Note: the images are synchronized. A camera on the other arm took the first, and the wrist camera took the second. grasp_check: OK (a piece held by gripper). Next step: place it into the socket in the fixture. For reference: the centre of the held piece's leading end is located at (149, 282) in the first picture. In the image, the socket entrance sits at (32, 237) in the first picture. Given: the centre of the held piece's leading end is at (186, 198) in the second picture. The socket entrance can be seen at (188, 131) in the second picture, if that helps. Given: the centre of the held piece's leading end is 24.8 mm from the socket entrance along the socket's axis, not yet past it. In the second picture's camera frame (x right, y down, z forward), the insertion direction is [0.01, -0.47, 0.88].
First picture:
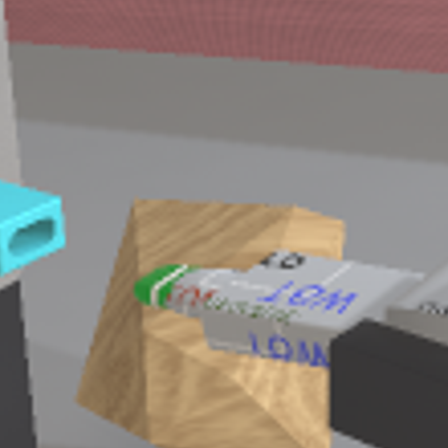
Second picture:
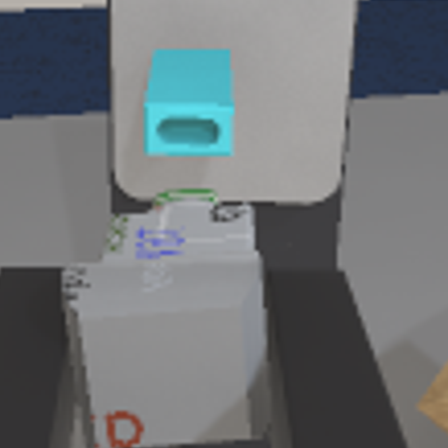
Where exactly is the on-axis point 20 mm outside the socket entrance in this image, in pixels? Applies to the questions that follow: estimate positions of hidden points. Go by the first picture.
(124, 265)
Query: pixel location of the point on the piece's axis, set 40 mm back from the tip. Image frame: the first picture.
(371, 319)
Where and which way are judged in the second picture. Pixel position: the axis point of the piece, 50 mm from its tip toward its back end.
(172, 327)
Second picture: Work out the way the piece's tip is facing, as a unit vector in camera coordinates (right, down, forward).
[0.02, -0.36, 0.93]
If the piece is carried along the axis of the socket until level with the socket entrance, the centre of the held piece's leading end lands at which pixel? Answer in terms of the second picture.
(189, 141)
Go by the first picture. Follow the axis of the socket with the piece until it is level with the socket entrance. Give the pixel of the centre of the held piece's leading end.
(34, 246)
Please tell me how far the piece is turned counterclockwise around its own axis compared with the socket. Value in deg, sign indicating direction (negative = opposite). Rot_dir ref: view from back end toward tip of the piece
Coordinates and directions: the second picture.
6.6
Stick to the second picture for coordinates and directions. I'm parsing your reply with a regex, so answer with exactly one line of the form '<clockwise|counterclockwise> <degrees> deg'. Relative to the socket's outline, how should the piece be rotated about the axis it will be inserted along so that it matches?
clockwise 6.6 deg
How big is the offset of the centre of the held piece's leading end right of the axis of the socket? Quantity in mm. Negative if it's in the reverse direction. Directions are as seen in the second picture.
0.2
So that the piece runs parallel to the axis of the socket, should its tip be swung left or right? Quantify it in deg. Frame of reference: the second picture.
Left, 0.9°
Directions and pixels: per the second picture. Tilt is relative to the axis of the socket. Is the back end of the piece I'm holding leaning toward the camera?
Yes.
